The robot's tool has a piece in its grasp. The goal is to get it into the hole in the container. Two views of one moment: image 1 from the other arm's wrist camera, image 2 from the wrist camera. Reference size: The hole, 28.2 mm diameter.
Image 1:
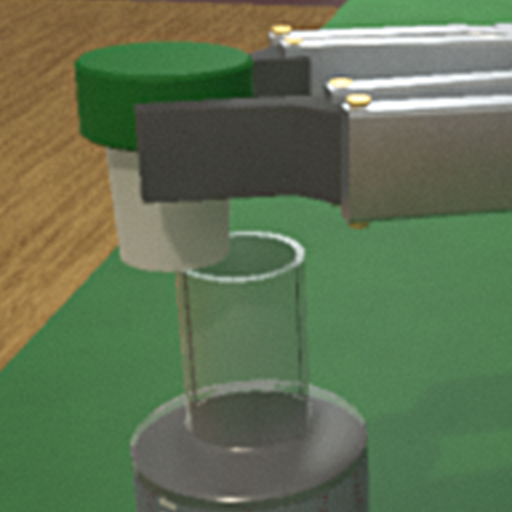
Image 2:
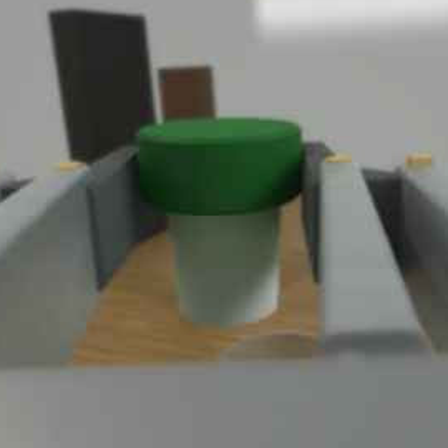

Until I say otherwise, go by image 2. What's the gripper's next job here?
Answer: Shift the piece 11.8 mm right and 17.7 mm toward the camera. Then guide it straight in.
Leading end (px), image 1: x=175, y=252
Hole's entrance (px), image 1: x=239, y=255
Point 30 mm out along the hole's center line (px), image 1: x=233, y=139
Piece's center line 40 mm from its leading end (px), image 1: x=165, y=83
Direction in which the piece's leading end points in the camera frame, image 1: [-0.02, 0.93, 0.36]
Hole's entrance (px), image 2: x=281, y=360
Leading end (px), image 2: x=229, y=304
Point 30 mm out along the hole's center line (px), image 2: x=274, y=238
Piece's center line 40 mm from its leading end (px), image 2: x=221, y=151
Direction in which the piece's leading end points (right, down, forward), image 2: [0.01, 0.96, 0.28]
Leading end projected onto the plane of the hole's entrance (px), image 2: x=231, y=332
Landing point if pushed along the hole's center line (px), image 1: x=177, y=283
